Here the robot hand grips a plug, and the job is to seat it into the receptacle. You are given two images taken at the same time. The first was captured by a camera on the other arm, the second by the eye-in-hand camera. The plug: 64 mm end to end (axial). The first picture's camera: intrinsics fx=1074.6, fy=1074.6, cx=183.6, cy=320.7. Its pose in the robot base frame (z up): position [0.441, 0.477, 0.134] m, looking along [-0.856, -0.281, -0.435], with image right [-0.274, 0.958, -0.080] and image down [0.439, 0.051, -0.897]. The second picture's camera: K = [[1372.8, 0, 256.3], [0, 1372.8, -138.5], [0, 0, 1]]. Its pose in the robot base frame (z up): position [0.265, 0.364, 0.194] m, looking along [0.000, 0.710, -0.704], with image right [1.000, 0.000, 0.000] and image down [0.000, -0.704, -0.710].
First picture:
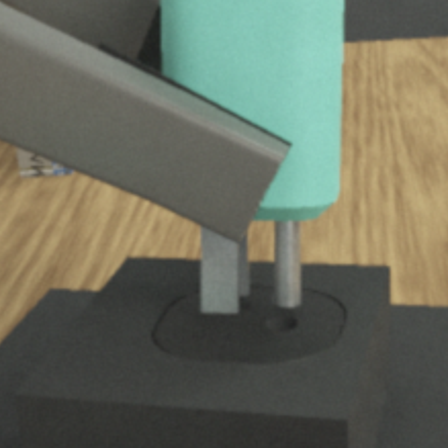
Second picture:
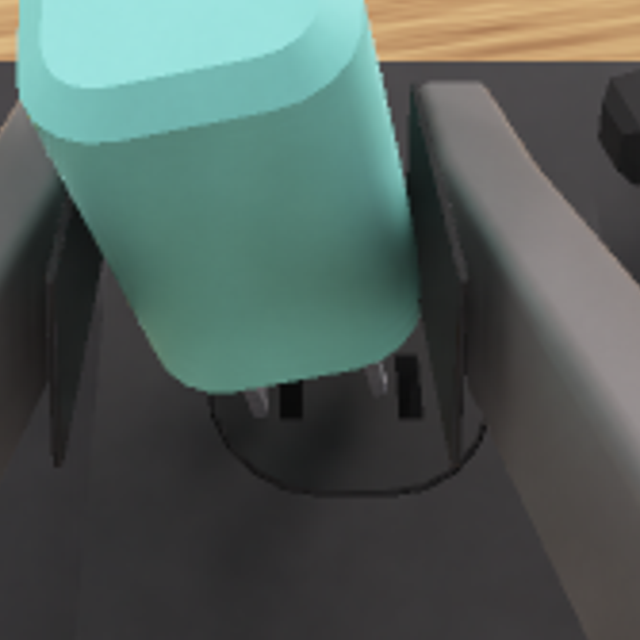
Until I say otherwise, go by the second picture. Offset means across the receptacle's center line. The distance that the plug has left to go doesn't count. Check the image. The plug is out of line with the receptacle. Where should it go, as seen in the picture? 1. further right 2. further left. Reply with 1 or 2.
1

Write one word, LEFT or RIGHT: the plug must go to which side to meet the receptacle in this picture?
RIGHT

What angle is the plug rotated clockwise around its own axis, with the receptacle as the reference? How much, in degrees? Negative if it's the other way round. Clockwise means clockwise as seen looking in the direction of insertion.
-6

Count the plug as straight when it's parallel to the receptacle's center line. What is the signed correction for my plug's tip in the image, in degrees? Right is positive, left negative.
-11°

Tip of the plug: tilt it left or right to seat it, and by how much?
Left by 11°
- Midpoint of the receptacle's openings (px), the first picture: x=249, y=321
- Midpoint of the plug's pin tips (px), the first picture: x=254, y=305
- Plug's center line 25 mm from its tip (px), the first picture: x=254, y=165
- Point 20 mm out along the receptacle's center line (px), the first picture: x=243, y=215
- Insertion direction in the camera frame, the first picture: [0.08, 0.90, 0.43]
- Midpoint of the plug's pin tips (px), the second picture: x=312, y=334
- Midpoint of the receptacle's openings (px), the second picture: x=347, y=341
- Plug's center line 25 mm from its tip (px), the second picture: x=268, y=215
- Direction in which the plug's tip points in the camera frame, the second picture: [0.20, 0.70, 0.69]
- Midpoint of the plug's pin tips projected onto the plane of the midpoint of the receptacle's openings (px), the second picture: x=311, y=340
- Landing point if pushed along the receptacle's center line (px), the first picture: x=254, y=312

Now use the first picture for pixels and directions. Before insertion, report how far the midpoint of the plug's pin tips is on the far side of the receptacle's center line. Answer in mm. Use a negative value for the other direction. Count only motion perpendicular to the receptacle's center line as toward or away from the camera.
3.8
